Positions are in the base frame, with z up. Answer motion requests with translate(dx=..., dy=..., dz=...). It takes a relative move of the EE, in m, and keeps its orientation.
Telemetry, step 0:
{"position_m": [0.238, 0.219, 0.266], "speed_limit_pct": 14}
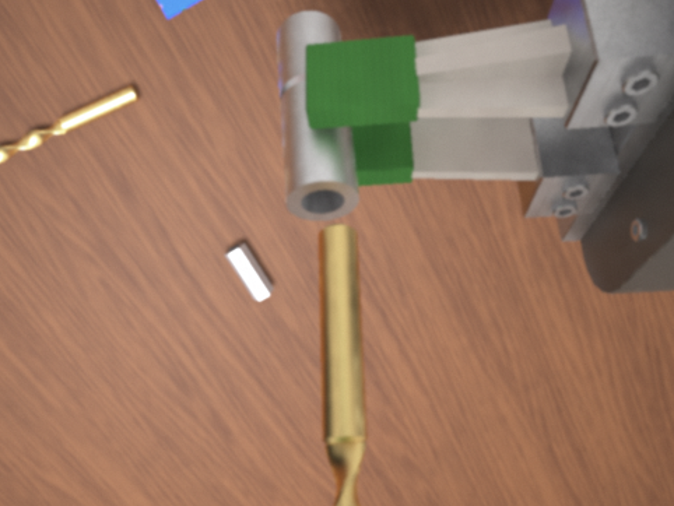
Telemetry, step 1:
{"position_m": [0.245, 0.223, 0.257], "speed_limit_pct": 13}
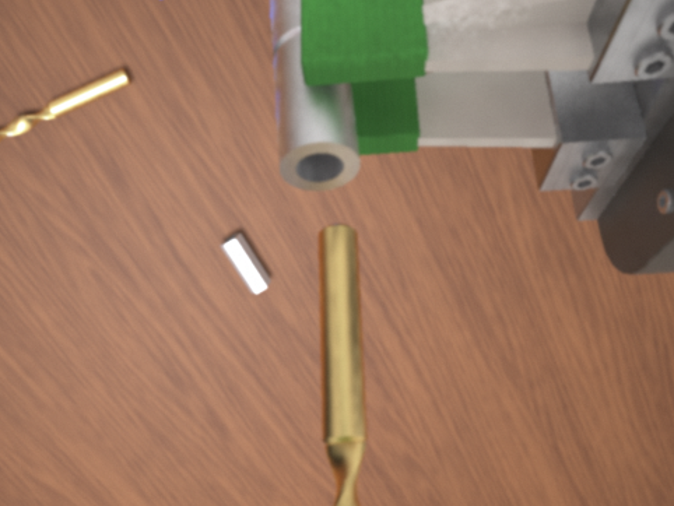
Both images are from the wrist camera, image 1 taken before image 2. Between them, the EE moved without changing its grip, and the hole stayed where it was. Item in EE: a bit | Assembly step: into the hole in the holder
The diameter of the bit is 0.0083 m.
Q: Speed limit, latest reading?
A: 13%
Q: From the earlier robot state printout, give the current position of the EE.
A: [0.245, 0.223, 0.257]
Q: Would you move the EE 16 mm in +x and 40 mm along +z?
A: translate(dx=0.016, dy=0.000, dz=0.040)
